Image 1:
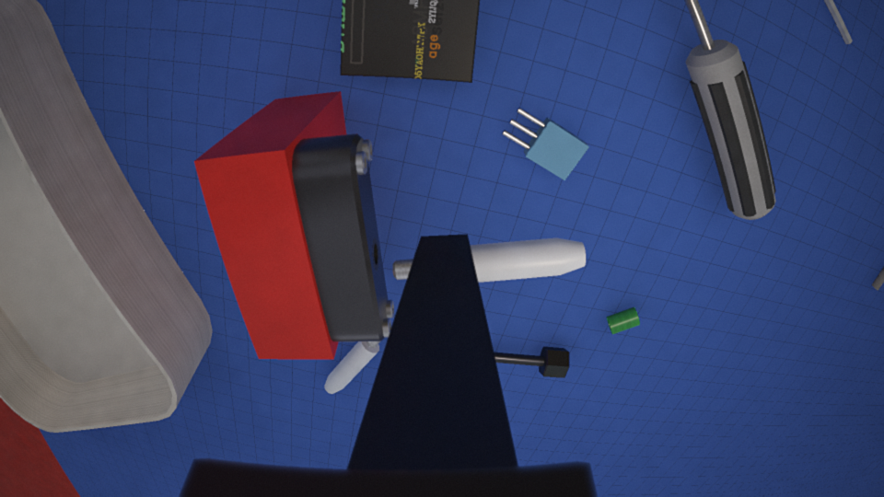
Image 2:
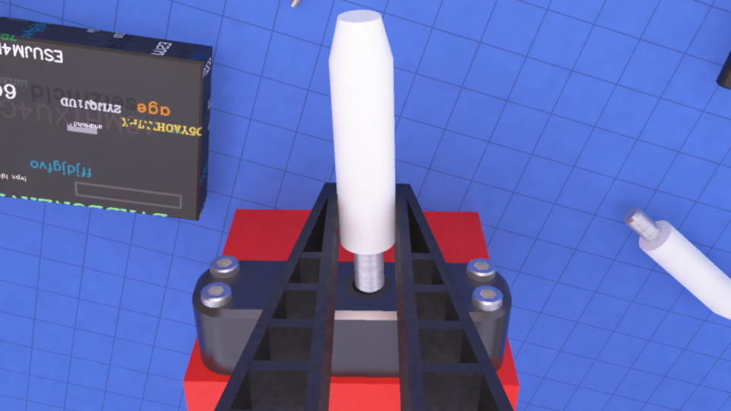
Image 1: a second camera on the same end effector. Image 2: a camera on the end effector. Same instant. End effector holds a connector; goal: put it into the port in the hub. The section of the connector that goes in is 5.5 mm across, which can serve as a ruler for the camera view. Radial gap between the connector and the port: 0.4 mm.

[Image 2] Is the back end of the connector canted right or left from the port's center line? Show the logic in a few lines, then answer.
Tip at [369, 286]
50 mm back along its center line: [359, 29]
If it were straight, that would be at [373, 29]
The difference has a component of 13.9 px left
At about 6.45 px/mm, that's 13.9 / 6.45 = 2.2 mm
Its back end leans asin(2.2 / 50) = 3° that way, so its tip points right
Answer: left
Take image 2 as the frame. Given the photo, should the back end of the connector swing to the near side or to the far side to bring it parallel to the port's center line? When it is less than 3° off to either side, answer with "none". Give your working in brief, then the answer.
Tip at [369, 286]
50 mm back along its center line: [359, 29]
If it were straight, that would be at [373, 29]
The difference has a component of 0.1 px to the far side
At about 2.01 px/mm, that's 0.1 / 2.01 = 0.0 mm
Its back end leans asin(0.0 / 50) = 0° that way
Answer: none
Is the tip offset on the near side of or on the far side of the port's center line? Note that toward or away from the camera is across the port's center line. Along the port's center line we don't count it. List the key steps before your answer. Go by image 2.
Image 2: tip at [369, 286], port at [367, 285]
Image 1: tip at [393, 270], port at [375, 254]
Let g be the gap along the axis, d the offset away from image 2's camera, and s the offset to the right in image 2
s ≈ 0.5 mm
In image 2 it looks -0.2 mm out along the axis: 0.79 g + 0.61 d = -0.2
In image 1 it looks 4.8 mm out along the axis: 0.98 g + 0.16 d + 0.09 s = 4.8
Solving: g = 6.2 mm, d = -8.4 mm
Answer: near side
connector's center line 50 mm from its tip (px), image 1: [575, 255]
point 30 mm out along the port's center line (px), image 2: [369, 154]
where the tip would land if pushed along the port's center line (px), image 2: [369, 311]
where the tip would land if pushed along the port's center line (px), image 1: [372, 271]
